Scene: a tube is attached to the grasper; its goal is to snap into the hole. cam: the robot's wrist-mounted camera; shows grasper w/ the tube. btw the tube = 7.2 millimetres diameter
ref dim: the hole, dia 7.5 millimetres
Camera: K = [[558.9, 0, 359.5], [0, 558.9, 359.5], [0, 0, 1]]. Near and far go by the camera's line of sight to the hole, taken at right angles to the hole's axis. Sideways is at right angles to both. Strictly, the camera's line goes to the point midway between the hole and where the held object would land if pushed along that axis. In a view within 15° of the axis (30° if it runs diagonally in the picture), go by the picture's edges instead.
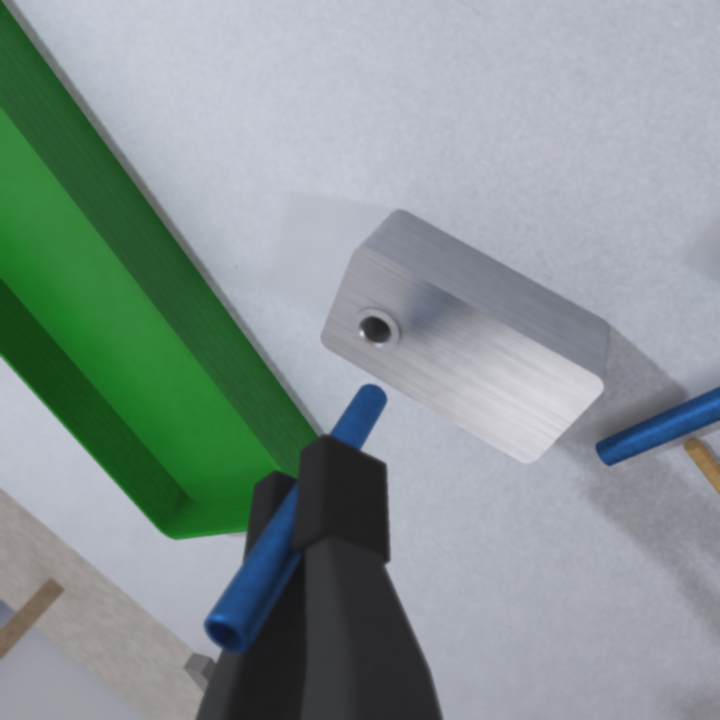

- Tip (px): x=372, y=397
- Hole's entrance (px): x=375, y=331
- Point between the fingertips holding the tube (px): x=319, y=473
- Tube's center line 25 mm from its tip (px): x=332, y=462
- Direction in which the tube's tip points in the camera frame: [0.33, -0.45, 0.83]
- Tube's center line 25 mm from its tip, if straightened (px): x=324, y=472
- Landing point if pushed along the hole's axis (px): x=393, y=364
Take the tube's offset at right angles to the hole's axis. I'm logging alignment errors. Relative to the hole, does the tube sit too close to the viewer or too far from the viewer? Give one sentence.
It sits too far from the viewer.
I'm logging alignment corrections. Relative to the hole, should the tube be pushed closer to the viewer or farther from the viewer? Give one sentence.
It should be pushed closer to the viewer.
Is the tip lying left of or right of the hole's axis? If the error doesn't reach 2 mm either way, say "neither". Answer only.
Right
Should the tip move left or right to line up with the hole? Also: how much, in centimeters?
0.82 cm left
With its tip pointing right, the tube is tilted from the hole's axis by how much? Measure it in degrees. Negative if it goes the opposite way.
0
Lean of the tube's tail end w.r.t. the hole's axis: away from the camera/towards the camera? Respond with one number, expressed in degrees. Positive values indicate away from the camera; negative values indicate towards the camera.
-8
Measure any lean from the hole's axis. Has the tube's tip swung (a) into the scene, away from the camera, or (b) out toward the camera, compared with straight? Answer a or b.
a
